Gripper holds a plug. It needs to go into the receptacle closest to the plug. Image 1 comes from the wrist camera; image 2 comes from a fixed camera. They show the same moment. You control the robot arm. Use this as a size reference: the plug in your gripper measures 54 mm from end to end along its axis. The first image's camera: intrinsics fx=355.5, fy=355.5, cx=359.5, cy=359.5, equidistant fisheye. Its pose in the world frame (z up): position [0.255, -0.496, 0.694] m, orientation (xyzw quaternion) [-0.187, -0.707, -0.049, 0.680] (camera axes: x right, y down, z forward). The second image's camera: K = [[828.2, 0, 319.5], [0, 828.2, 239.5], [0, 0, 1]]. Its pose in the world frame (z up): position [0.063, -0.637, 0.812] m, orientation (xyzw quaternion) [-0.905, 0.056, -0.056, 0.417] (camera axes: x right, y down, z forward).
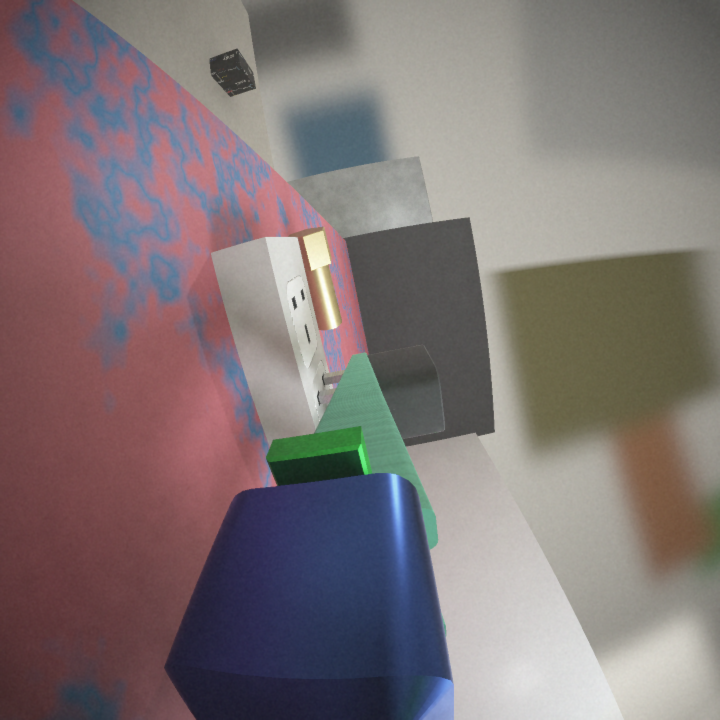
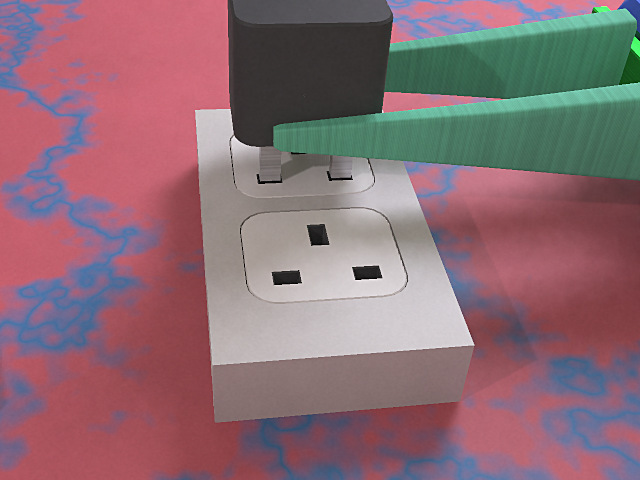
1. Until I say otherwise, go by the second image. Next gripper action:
It's lined up and straight, so slide it straight in.
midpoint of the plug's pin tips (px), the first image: x=326, y=405
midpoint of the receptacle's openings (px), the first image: x=326, y=405
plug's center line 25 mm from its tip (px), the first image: x=375, y=396
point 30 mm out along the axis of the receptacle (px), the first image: x=385, y=394
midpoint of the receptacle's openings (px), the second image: x=300, y=159
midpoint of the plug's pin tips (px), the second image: x=300, y=159
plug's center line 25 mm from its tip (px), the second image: x=304, y=90
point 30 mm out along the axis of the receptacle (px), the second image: x=304, y=75
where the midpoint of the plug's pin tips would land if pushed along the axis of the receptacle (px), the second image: x=300, y=159
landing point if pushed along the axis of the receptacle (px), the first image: x=325, y=405
